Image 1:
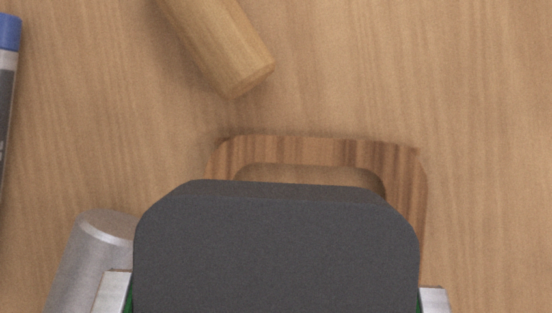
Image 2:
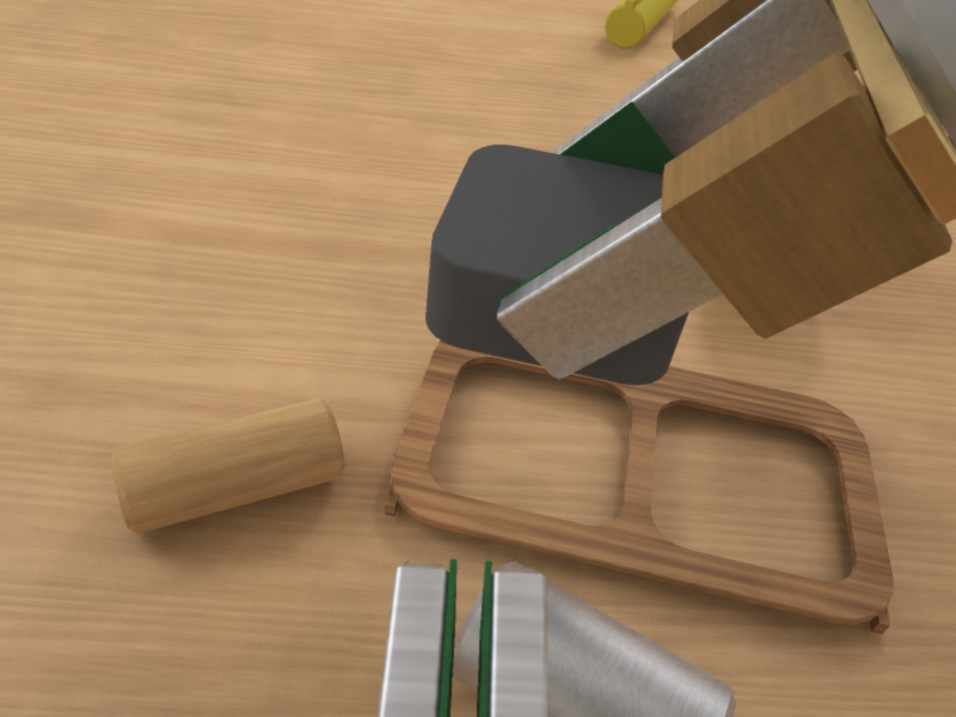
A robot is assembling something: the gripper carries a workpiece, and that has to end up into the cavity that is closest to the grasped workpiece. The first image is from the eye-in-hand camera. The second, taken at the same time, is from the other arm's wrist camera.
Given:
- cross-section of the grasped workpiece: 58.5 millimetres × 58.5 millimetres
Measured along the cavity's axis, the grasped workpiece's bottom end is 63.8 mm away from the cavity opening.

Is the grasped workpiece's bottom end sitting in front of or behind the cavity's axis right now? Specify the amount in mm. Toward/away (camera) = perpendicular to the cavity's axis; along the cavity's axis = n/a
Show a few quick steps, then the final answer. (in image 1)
Image 1: leading end at (273, 296), cavity at (305, 241)
Image 2: leading end at (556, 292), cavity at (535, 433)
Let g be the gap along the axis, d the offset away from image 1's camera, and s the offset to the right in image 1
s ≈ -8.6 mm
In image 1 it looks 13.4 mm out along the axis: 0.27 g + 0.96 d + 0.08 s = 13.4
In image 2 it looks 35.9 mm out along the axis: 0.66 g + 0.01 d + 0.75 s = 35.9
Solving: g = 64.2 mm, d = -3.4 mm
Answer: 3.4 mm in front

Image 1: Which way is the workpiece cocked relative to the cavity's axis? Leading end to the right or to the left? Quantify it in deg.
2 degrees left

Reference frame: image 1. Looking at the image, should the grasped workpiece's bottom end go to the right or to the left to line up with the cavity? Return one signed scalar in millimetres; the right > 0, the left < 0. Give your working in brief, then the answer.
Leading end at (273, 296), cavity at (305, 241)
Gap along the axis ≈ 63.8 mm
Pushed straight in, it lands at (283, 232)
Its miss has a component of 22.1 px to the left
Scale that way ≈ 2.59 px/mm
Offset = 22.1 / 2.59 = 8.5 mm
Answer: 8.5

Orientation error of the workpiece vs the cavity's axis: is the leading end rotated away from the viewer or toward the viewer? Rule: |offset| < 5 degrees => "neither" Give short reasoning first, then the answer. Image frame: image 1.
If it were straight, the workpiece would be seen about 22° from end-on
It's seen about 22° from end-on
Its tail end leans 22 - 22 = 0°
Answer: neither

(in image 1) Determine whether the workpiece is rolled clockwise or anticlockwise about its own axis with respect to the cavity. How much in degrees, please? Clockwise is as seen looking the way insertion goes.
0 degrees
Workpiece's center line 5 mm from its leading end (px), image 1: (273, 304)
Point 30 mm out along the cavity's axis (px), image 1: (305, 267)
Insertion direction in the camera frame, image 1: [0.05, -0.09, 0.99]
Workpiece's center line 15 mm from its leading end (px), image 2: (567, 243)
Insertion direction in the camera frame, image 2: [-0.10, 0.71, 0.70]
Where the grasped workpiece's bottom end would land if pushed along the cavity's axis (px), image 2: (521, 451)

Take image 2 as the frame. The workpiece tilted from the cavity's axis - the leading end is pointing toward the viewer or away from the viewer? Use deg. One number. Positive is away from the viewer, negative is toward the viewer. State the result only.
-2

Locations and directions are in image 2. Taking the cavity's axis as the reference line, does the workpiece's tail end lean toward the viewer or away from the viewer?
Away
